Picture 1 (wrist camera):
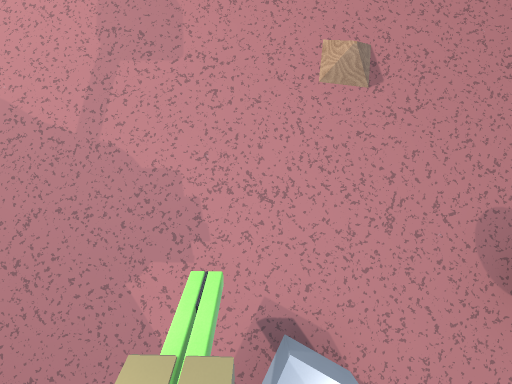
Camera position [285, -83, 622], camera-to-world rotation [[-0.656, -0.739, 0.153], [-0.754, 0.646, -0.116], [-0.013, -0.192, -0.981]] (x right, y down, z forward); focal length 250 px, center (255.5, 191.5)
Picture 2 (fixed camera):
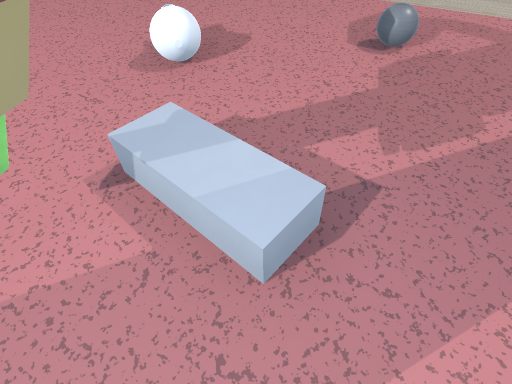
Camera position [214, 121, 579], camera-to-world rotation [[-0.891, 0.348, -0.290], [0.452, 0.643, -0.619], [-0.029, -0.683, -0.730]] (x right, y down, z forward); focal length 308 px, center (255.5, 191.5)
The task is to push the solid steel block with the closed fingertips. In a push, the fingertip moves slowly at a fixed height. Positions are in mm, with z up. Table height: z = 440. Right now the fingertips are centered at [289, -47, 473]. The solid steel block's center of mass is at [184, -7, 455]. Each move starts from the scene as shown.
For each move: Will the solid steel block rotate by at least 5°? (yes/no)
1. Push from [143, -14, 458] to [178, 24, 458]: yes
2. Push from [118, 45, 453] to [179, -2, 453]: yes
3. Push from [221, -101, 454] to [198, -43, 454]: no
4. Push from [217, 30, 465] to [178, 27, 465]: yes
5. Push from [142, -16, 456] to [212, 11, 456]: yes
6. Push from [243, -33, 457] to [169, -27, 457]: yes
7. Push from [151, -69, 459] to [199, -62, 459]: yes
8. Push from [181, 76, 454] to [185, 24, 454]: no
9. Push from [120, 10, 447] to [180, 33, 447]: yes
